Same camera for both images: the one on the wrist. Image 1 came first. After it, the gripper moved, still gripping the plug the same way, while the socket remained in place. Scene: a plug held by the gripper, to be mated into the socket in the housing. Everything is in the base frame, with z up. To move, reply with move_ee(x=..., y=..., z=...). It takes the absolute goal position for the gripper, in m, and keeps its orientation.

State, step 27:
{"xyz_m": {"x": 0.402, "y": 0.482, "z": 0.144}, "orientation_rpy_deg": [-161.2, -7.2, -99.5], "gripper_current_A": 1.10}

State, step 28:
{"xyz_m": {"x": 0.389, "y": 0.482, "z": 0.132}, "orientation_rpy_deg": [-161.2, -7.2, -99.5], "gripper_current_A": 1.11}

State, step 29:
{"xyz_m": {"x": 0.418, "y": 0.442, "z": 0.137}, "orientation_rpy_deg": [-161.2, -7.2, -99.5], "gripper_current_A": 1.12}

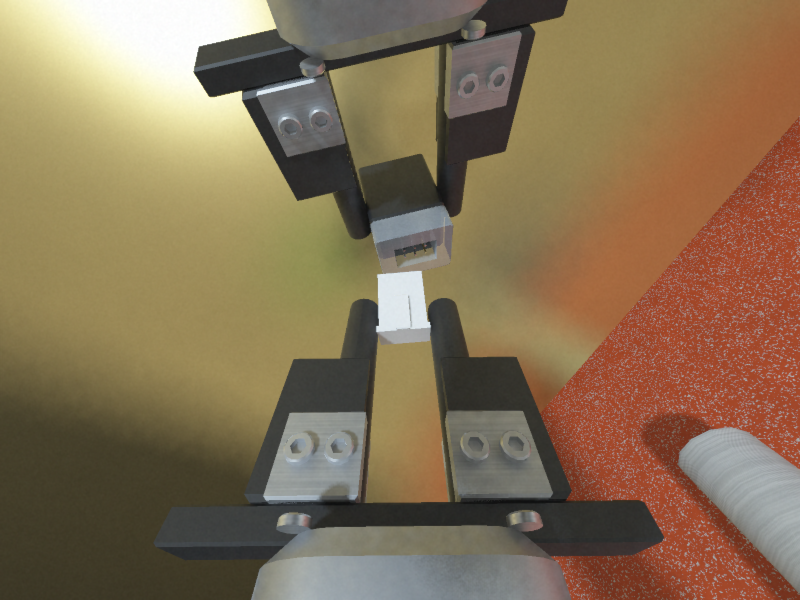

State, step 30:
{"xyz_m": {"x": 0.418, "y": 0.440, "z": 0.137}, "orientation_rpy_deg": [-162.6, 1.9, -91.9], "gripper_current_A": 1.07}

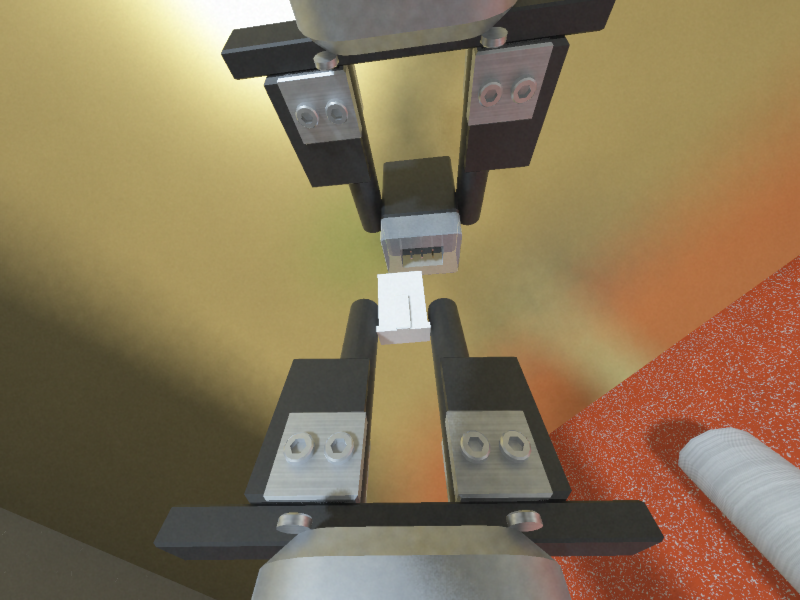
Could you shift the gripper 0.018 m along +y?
move_ee(x=0.418, y=0.458, z=0.137)
